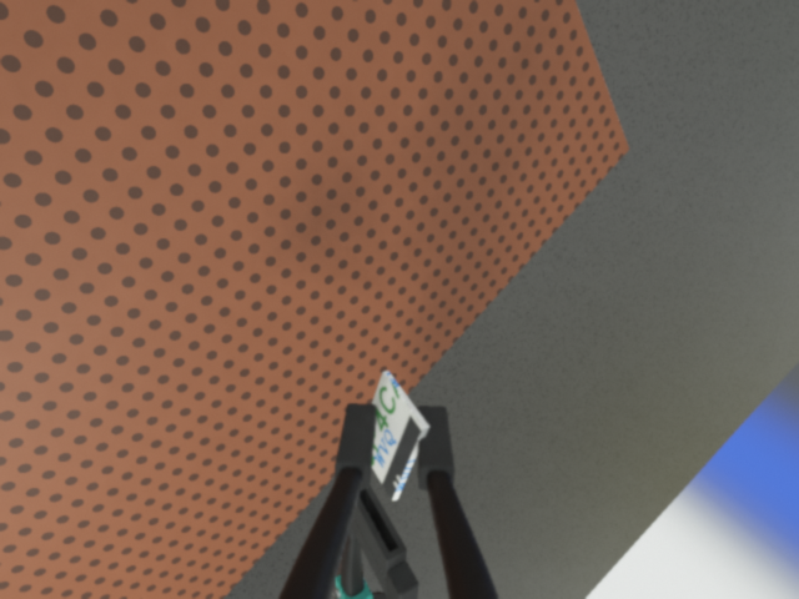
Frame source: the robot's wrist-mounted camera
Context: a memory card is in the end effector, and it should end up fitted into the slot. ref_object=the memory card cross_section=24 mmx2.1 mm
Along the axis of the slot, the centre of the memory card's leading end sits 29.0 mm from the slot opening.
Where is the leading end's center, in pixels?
(376,470)
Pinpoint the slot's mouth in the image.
(376,518)
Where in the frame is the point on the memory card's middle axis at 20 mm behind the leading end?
(393,426)
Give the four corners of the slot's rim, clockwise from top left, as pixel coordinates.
(356,492), (365,488), (398,547), (389,552)
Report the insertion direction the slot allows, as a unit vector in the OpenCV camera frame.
[-0.02, 0.80, 0.60]
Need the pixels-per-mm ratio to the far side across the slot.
2.6
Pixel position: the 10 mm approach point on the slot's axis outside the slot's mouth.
(376,503)
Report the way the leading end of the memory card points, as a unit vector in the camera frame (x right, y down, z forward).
[-0.28, 0.83, 0.47]
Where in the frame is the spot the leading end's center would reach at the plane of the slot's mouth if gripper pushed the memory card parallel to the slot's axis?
(376,518)
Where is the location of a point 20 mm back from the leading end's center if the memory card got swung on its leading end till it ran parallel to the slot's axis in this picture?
(376,430)
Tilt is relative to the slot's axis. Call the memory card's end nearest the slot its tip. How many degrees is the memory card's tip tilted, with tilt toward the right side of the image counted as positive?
-15°
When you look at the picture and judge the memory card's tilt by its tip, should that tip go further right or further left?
The tip should go further right.
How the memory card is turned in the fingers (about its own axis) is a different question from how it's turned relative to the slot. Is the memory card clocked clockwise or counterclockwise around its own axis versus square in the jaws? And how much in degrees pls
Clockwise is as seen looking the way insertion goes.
32 degrees counterclockwise
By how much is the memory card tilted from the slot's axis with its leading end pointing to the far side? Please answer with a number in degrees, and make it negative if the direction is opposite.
-7
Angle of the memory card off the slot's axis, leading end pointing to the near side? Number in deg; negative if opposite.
7
